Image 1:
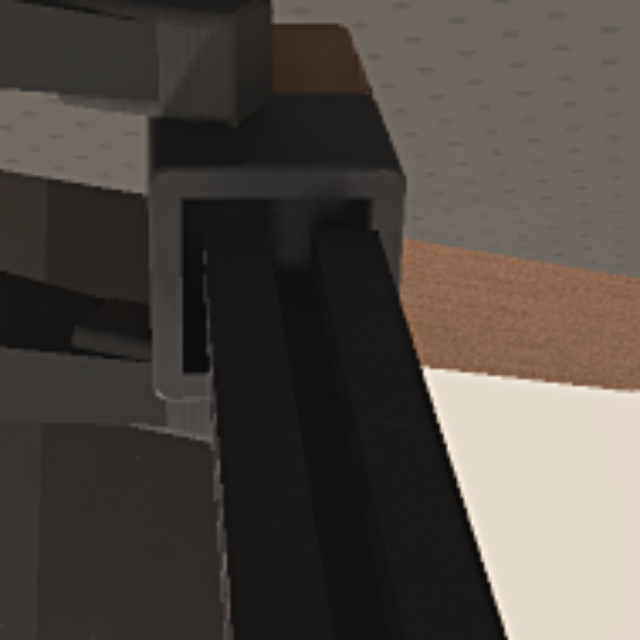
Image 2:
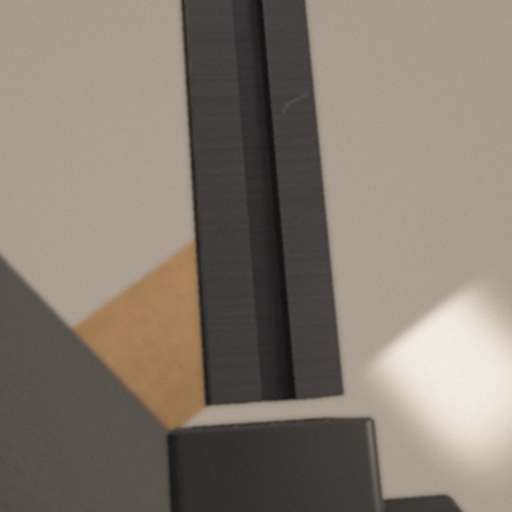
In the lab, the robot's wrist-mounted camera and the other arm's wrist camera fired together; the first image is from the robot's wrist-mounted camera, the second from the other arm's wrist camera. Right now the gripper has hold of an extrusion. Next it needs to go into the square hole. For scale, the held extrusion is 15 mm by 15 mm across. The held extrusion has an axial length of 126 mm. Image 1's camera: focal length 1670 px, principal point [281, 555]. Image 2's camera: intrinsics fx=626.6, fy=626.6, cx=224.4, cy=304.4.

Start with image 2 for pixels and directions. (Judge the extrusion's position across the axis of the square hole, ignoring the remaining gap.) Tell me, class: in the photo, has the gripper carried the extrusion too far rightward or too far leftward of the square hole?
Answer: It has carried it too far rightward.
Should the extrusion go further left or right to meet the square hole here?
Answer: left
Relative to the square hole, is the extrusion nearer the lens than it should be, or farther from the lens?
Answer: Farther
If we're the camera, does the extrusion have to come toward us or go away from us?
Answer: toward us
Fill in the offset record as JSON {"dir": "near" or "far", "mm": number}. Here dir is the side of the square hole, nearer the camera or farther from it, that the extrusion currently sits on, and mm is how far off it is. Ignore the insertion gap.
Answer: {"dir": "far", "mm": 1.3}
